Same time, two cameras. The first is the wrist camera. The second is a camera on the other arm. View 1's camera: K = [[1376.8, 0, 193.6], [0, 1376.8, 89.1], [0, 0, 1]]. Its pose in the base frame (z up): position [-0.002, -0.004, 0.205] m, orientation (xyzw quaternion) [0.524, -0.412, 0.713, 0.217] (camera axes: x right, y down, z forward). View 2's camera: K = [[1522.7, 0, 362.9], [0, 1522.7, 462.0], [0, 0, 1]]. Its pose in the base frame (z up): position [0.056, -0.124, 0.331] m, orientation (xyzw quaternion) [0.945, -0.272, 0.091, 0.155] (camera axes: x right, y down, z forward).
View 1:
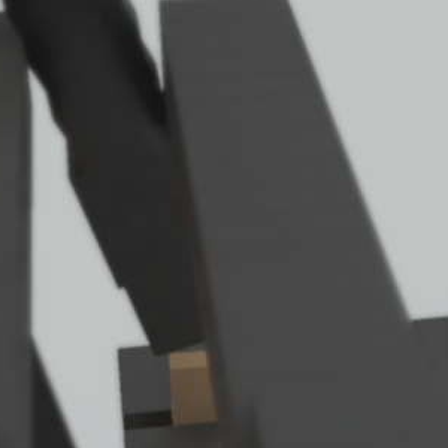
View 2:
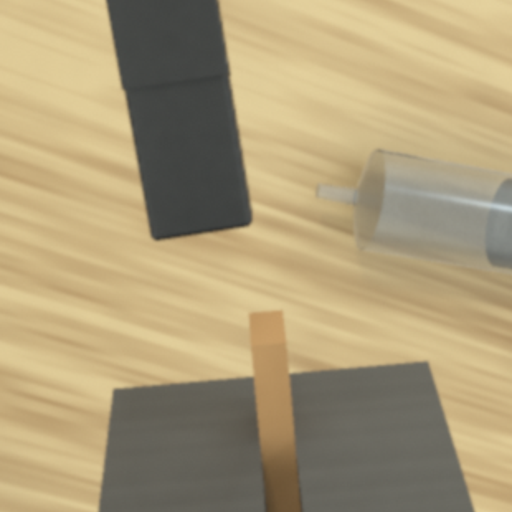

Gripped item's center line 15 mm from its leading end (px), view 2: (170, 28)
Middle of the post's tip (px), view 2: (267, 327)
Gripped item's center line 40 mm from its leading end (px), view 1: (80, 31)

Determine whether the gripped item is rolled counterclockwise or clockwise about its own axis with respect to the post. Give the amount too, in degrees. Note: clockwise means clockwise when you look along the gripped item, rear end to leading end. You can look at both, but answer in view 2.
0 deg
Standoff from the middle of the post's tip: 9 mm
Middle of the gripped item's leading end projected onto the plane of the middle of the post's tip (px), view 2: (216, 332)
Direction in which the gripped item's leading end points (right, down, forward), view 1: [0.29, 0.79, 0.54]
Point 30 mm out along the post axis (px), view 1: (187, 140)
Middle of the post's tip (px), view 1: (197, 359)
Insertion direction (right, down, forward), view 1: [0.04, 0.88, 0.48]

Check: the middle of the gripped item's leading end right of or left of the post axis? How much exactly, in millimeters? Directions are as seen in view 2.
Left, 4 mm
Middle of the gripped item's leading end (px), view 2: (204, 227)
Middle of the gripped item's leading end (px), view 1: (199, 321)

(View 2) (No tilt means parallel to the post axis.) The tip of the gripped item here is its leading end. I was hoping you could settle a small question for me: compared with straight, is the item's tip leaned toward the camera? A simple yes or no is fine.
Yes

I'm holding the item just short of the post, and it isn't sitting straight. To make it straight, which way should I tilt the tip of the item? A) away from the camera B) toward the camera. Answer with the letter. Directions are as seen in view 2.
A
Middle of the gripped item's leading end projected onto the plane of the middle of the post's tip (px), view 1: (202, 382)

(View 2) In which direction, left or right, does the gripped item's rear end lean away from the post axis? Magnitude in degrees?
Left, 4 deg

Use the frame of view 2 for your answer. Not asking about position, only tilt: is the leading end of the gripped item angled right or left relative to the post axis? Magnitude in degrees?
Right, 4 deg
